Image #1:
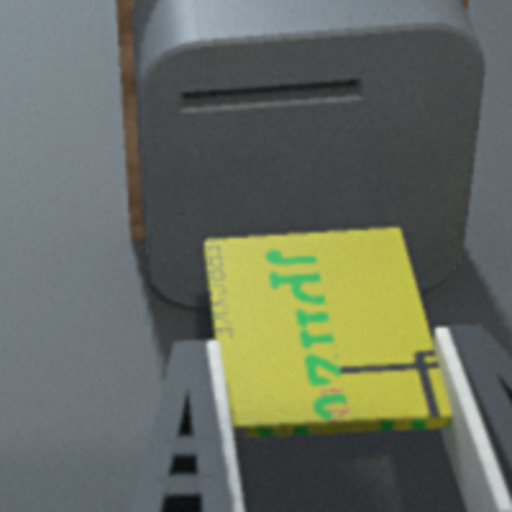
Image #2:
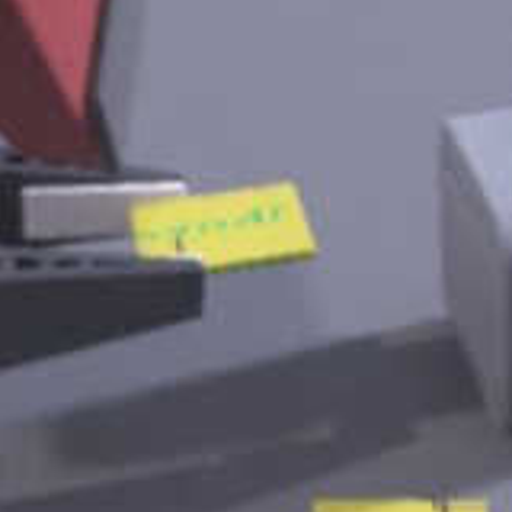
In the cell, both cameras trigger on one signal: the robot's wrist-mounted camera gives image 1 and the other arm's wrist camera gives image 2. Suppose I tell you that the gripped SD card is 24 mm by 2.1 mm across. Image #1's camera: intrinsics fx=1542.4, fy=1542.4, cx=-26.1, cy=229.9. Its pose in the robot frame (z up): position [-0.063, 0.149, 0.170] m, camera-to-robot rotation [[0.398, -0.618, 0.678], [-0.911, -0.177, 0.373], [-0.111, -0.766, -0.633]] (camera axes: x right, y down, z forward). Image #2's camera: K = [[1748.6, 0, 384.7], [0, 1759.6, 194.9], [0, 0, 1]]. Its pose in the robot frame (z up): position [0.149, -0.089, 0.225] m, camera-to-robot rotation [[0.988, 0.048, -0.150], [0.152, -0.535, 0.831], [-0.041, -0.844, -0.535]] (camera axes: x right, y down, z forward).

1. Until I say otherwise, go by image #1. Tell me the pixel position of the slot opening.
[270, 96]
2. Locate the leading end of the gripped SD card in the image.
[300, 239]
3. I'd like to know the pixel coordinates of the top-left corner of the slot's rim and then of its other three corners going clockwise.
[182, 94], [360, 81], [359, 97], [183, 110]
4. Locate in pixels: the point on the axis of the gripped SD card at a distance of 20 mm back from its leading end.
[323, 351]
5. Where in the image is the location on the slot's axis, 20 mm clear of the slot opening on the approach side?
[288, 183]
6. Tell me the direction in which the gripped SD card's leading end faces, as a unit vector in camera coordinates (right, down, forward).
[0.03, -0.64, 0.77]
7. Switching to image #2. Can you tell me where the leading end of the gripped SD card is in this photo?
[303, 219]
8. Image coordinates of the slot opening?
[461, 193]
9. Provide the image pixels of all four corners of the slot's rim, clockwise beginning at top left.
[444, 156], [478, 221], [478, 233], [445, 167]
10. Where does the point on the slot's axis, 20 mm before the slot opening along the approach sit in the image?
[360, 209]
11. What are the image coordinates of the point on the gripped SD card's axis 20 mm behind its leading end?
[199, 235]
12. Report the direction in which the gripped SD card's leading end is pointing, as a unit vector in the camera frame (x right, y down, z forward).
[0.97, -0.15, 0.17]
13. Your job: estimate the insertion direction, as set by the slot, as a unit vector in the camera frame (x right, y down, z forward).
[0.97, -0.16, 0.17]
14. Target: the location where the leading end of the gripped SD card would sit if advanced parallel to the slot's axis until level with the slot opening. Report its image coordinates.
[461, 193]
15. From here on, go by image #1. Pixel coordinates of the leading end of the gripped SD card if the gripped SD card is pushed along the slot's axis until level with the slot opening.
[271, 96]
